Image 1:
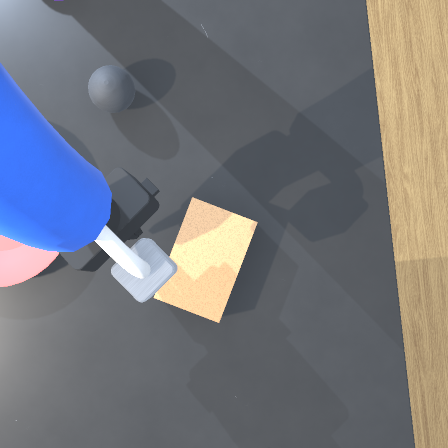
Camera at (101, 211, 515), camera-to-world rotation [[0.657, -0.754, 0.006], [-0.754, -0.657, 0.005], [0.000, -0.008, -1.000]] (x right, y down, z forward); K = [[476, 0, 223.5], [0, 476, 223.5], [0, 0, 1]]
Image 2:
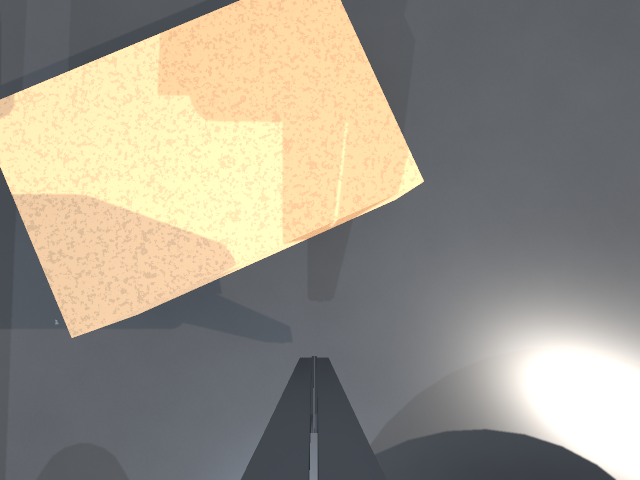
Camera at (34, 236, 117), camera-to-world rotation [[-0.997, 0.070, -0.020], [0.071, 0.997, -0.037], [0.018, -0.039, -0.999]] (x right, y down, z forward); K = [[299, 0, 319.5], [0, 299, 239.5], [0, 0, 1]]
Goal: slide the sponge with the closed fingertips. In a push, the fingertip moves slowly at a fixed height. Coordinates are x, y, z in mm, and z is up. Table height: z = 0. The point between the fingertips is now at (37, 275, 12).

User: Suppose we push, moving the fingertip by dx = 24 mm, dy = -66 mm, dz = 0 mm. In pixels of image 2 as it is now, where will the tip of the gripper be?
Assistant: (233, 180)

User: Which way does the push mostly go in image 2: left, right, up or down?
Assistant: up

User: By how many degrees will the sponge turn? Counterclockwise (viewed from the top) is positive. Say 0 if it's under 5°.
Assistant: 0

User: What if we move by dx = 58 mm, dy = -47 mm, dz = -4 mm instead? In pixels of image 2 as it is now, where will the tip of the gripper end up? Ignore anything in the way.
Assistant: (145, 240)
